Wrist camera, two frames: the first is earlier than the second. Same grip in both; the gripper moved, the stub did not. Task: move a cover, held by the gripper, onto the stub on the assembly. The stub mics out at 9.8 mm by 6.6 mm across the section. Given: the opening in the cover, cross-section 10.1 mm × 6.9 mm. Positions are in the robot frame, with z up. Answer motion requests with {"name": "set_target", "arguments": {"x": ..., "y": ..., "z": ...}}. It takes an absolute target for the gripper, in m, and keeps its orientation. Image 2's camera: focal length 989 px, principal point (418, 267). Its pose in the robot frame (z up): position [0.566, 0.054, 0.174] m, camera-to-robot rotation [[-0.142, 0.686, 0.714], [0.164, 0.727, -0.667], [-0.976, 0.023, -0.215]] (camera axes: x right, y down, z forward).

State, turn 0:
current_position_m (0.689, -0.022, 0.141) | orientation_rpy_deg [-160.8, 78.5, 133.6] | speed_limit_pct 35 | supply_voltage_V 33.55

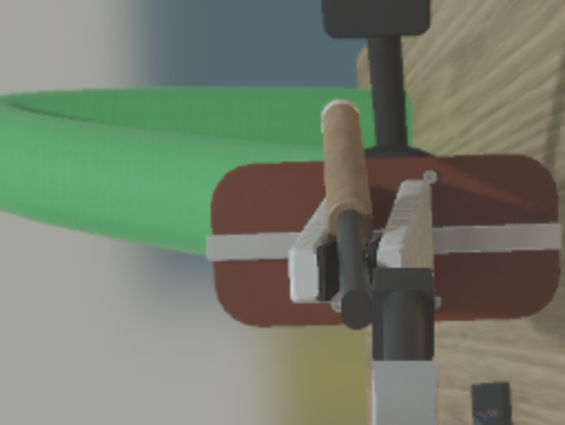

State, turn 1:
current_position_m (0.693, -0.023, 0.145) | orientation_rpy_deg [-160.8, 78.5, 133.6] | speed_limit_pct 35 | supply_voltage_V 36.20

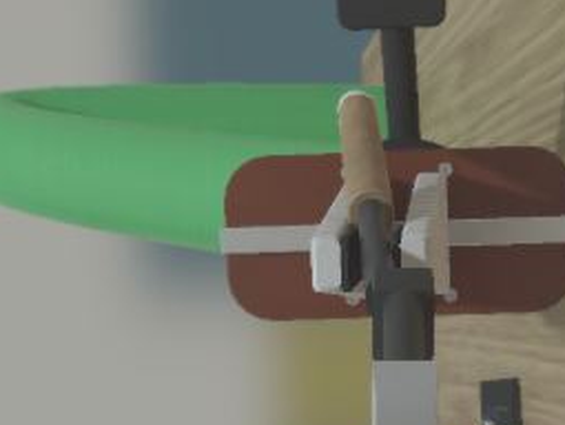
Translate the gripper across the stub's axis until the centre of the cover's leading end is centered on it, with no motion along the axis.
{"name": "set_target", "arguments": {"x": 0.693, "y": -0.023, "z": 0.149}}

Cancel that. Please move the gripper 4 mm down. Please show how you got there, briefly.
Now at (0.693, -0.023, 0.145)
Move by (0.000, 0.000, -0.004)
x: 0.693 + 0.000 = 0.693
y: -0.023 + 0.000 = -0.023
z: 0.145 - 0.004 = 0.141
Answer: {"name": "set_target", "arguments": {"x": 0.693, "y": -0.023, "z": 0.141}}
